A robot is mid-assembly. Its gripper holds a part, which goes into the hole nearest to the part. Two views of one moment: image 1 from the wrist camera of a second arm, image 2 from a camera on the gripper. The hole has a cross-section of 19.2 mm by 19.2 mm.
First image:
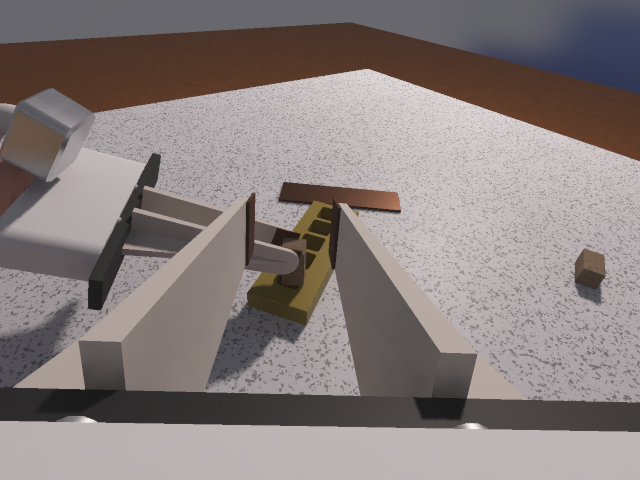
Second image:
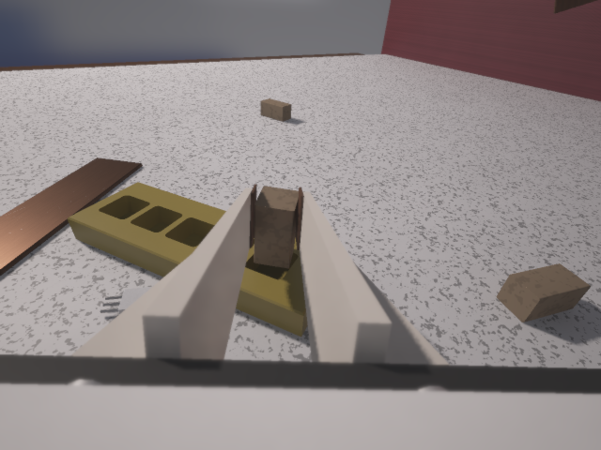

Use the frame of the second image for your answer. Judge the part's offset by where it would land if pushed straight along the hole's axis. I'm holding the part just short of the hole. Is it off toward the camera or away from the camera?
It's off away from the camera.
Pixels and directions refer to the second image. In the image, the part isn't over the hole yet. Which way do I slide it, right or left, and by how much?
Left, 1.4 mm
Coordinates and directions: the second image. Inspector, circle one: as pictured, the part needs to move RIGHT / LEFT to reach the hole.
Left
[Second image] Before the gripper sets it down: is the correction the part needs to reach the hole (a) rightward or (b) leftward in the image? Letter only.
b
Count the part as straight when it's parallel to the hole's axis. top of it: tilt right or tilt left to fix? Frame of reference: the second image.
left
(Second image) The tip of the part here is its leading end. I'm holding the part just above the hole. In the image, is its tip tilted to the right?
No
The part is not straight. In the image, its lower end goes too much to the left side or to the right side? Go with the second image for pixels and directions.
left
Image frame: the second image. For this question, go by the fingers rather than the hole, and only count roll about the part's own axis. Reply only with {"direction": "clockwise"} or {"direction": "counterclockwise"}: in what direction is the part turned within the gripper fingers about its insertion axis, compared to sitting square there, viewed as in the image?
{"direction": "clockwise"}
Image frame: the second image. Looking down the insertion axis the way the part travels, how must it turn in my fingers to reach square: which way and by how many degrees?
Counterclockwise, 10 degrees
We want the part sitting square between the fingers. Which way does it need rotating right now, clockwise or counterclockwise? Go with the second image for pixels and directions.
It needs rotating counterclockwise, by 10°.
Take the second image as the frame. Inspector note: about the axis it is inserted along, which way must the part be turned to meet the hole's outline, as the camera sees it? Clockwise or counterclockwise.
clockwise
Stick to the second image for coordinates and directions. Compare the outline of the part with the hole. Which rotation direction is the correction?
Clockwise
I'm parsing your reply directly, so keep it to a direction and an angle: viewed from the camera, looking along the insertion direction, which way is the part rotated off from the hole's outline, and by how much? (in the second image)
counterclockwise 17°
